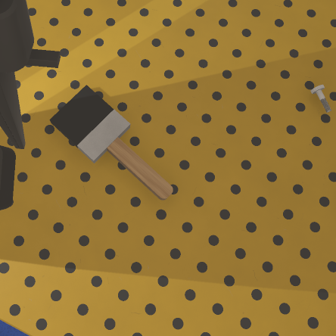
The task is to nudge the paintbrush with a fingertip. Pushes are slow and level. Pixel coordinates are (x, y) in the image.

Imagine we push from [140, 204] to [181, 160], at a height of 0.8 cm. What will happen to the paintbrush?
It slides, and turns counterclockwise by about 30° (seen from above).
